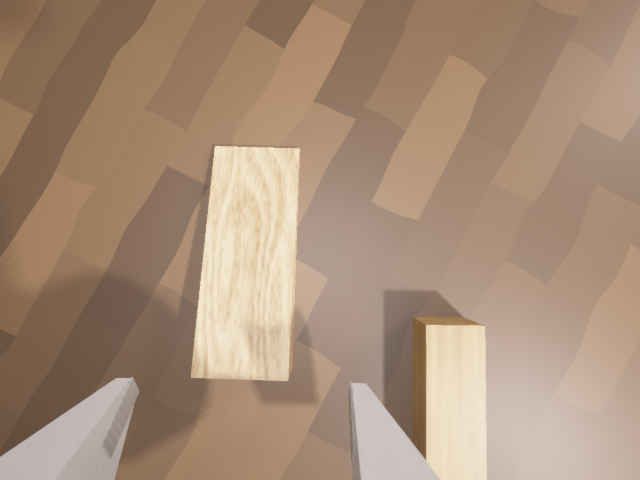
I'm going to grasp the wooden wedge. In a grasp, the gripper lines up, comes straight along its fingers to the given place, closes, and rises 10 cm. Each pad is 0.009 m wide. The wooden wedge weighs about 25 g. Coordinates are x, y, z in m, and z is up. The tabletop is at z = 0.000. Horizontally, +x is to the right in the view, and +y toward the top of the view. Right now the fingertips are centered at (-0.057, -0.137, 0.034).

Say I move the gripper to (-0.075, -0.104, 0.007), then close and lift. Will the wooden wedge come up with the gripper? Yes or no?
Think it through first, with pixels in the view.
Open fingertips: (127, 282) and (302, 286)
Their height above the table: 0.007 m
Way in: clear.
The fingers overlap it by 0.016 m from their tips.
Width at the pads: 0.036 m
Once gripped, the pads press on it head-on.
Weight: about 25 g
Center of mass: (249, 283)
The pads can hold that.
Answer: Yes

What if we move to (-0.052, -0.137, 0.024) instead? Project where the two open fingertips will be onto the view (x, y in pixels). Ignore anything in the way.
(163, 375) and (361, 379)

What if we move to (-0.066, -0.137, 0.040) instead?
(101, 389) and (322, 393)

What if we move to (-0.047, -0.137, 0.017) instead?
(183, 370) and (372, 374)

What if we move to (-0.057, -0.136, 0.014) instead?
(160, 366) and (345, 370)

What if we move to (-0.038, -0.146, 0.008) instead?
(213, 388) and (392, 392)

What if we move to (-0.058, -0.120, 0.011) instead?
(163, 323) and (344, 327)

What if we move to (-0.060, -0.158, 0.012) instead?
(153, 421) and (338, 425)
